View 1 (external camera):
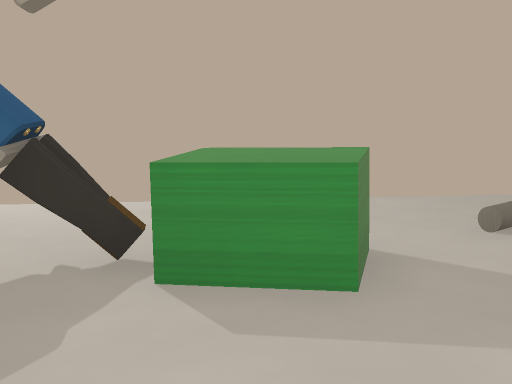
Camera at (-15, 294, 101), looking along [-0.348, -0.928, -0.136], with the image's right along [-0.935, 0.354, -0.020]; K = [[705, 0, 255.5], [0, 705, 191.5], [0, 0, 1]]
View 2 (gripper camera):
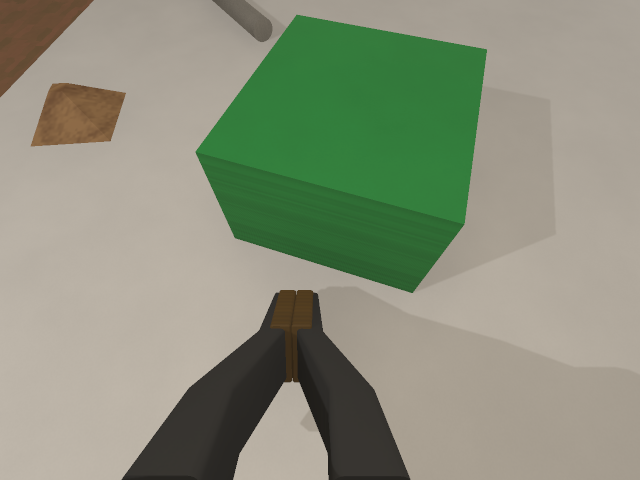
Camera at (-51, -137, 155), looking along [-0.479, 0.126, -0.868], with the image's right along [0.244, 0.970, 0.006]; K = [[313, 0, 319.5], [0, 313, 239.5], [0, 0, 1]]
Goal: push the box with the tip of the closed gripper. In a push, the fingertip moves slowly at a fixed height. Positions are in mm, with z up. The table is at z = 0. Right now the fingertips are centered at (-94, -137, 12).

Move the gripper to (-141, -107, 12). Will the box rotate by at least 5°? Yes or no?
No

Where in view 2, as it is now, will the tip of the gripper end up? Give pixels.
(332, 218)

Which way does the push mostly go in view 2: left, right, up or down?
up

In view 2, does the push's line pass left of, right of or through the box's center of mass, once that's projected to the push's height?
Through it

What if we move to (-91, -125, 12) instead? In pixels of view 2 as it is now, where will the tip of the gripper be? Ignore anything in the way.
(322, 315)

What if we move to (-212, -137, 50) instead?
(246, 84)
